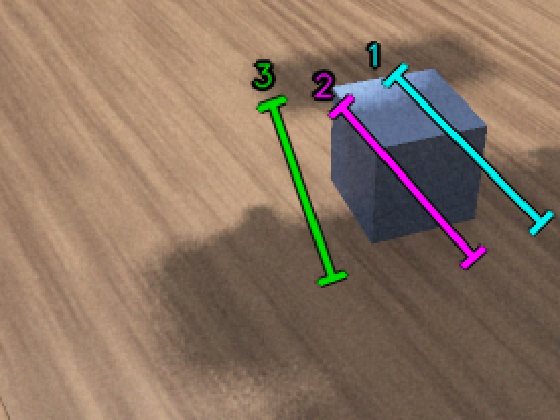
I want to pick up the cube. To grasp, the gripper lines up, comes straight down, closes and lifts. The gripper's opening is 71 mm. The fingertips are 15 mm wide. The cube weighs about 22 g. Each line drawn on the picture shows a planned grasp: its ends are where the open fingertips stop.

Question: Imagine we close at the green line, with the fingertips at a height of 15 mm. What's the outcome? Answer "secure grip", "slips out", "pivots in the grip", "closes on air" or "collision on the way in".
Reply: closes on air
